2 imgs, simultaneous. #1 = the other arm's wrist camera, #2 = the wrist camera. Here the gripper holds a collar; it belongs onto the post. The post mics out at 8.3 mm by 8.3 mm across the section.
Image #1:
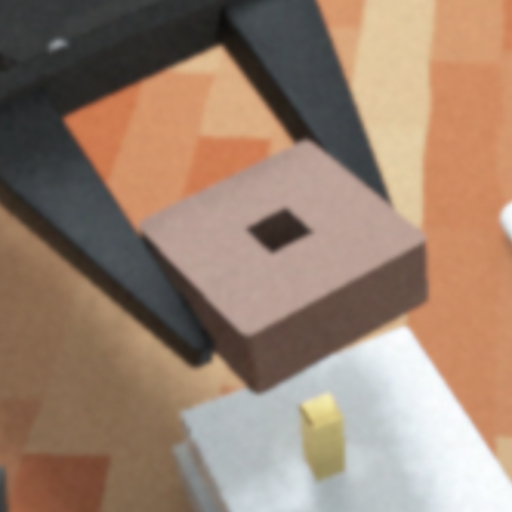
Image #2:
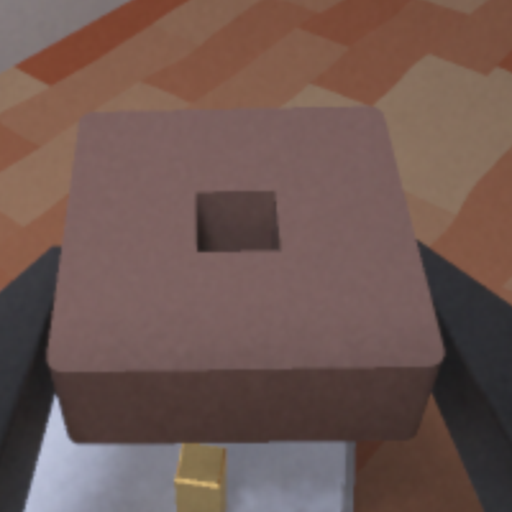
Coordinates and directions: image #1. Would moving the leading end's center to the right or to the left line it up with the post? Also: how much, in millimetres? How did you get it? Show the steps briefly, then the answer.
Leading end at (287, 290), post at (321, 409)
Gap along the axis ≈ 45.7 mm
Pushed straight on, it lands at (299, 418)
Its miss has a component of 22.1 px to the left
Scale that way ≈ 4.08 px/mm
Offset = 22.1 / 4.08 = 5.4 mm
Answer: 5.4 mm right
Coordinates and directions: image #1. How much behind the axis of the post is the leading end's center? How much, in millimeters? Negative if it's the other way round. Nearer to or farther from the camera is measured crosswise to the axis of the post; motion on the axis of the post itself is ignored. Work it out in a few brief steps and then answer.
Image #1: leading end at (287, 290), post at (321, 409)
Image #2: leading end at (235, 300), post at (200, 462)
Let g be the gap along the axis, d the offset away from image #1's camera, and s the offset to the right in image #1
s ≈ -5.4 mm
In image #1 it looks 26.4 mm out along the axis: 0.62 g + 0.78 d + 0.01 s = 26.4
In image #2 it looks 22.4 mm out along the axis: 0.51 g - 0.73 d + 0.45 s = 22.4
Solving: g = 45.5 mm, d = -2.2 mm
Answer: -2.2
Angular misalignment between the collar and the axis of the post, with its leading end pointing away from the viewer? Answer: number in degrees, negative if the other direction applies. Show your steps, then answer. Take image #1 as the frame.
Leading end at (287, 290)
10 mm back along its center line: (282, 256)
If it were straight, that would be at (284, 258)
The difference has a component of 2.1 px away from the viewer
At about 3.31 px/mm, that's 2.1 / 3.31 = 0.6 mm
Its upper end leans asin(0.6 / 10) = 3° that way, so its leading end points toward the viewer
Answer: -3
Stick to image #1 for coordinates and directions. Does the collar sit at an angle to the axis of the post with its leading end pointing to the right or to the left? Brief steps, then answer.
Leading end at (287, 290)
10 mm back along its center line: (282, 256)
If it were straight, that would be at (284, 258)
The difference has a component of 1.9 px to the left
At about 4.67 px/mm, that's 1.9 / 4.67 = 0.4 mm
Its upper end leans asin(0.4 / 10) = 2° that way, so its leading end points to the right
Answer: Right
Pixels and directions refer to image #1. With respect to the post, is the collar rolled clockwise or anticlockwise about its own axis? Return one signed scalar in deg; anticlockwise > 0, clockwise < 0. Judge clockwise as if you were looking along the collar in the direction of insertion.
10
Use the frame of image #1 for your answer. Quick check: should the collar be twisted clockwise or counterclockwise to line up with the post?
clockwise
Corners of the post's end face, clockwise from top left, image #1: (301, 404), (328, 394), (340, 414), (313, 425)
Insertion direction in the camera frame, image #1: [0.10, 0.64, 0.76]
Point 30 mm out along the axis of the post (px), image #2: (197, 362)
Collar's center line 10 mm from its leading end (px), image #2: (236, 257)
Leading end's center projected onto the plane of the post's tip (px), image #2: (233, 466)
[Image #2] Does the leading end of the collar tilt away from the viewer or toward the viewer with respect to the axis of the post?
Away
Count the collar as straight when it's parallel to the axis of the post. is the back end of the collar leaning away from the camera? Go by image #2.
no
